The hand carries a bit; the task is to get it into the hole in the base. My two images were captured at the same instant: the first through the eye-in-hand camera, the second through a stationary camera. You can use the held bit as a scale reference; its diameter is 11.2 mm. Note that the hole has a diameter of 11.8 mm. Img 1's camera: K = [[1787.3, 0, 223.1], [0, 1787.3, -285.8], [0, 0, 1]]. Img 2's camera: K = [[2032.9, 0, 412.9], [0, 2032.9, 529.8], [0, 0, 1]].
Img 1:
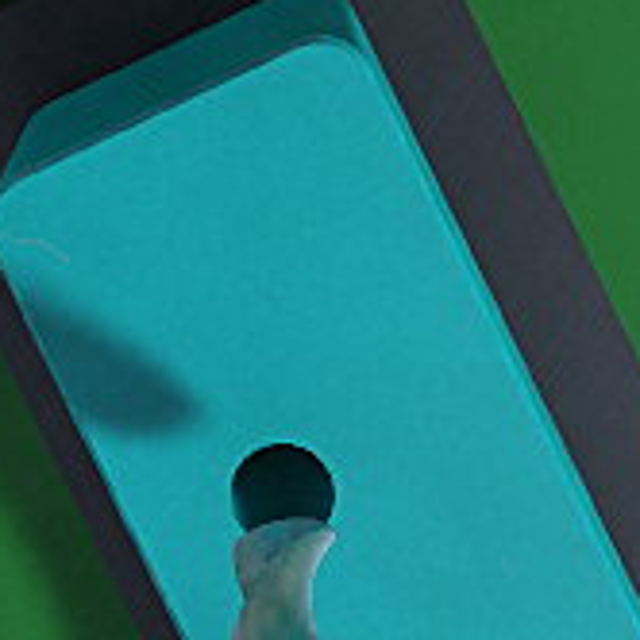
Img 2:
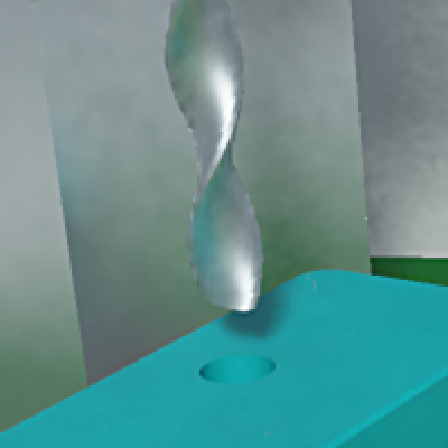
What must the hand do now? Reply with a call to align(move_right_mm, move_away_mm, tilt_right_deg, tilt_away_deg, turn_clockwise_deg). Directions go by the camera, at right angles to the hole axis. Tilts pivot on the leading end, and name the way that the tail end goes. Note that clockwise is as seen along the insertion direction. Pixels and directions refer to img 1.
align(0.0, 0.0, 0, 0, 0)
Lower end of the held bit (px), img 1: [284, 543]
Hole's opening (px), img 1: [282, 495]
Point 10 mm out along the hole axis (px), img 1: [283, 538]
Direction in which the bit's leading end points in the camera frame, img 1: [0.02, -0.02, 1.00]
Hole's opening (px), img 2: [237, 368]
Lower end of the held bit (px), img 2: [230, 301]
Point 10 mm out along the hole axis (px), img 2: [231, 307]
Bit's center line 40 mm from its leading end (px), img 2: [201, 36]
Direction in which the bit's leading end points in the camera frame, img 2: [0.06, 0.90, 0.44]
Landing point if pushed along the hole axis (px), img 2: [237, 369]
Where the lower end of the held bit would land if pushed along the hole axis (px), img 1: [282, 495]
